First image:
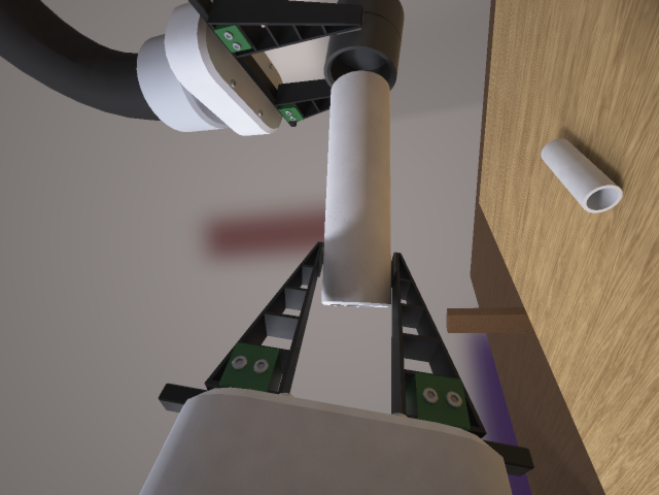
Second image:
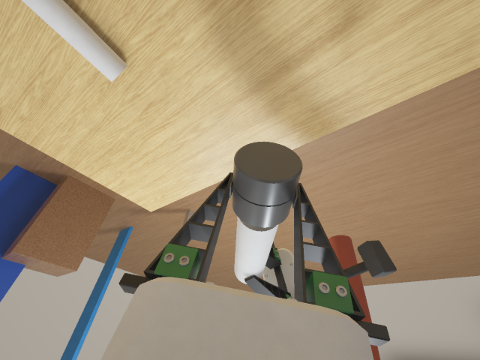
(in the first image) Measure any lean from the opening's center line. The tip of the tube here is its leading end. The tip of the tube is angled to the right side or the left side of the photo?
It is angled to the left side.
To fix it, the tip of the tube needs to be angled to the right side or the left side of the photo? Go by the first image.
It needs to be angled to the right side.
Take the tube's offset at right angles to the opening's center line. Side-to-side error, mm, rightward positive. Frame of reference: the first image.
2 mm
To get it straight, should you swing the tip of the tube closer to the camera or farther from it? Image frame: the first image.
closer
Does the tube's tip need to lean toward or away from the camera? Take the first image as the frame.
It needs to lean toward the camera.
